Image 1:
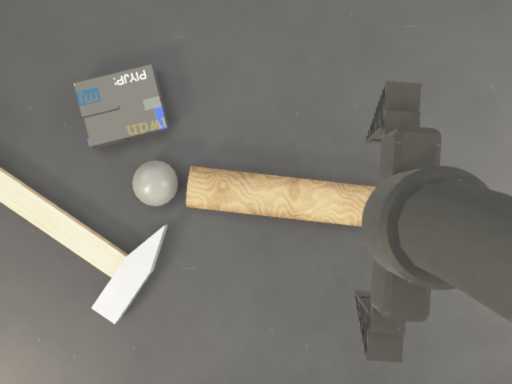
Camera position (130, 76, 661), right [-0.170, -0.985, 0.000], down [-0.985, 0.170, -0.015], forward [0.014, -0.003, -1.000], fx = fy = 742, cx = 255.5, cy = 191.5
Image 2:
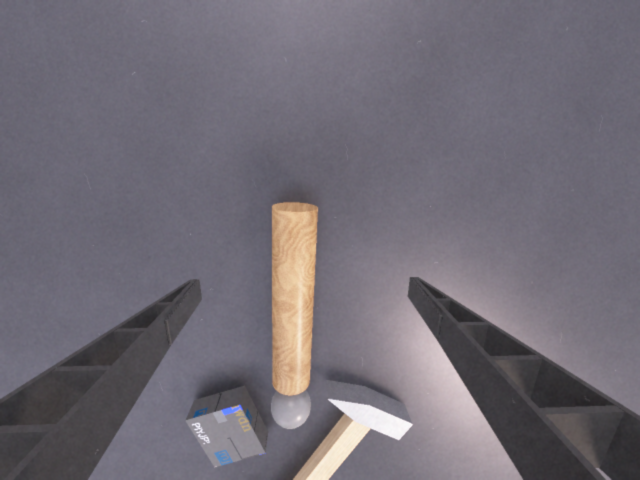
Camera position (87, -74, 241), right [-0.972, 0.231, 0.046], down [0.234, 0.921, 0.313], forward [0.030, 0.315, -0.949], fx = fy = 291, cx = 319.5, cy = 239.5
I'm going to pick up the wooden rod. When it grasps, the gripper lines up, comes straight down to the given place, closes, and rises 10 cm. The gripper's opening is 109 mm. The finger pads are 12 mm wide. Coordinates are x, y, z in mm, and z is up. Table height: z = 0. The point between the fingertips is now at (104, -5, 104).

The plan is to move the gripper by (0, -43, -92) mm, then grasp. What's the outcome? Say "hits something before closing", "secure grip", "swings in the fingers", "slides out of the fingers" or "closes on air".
closes on air

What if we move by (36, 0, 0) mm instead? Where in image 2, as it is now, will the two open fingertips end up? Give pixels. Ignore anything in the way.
(134, 305) and (342, 302)

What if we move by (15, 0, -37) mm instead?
(197, 267) and (366, 266)

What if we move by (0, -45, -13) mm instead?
(177, 201) and (388, 201)

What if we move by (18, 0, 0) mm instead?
(168, 297) and (376, 294)
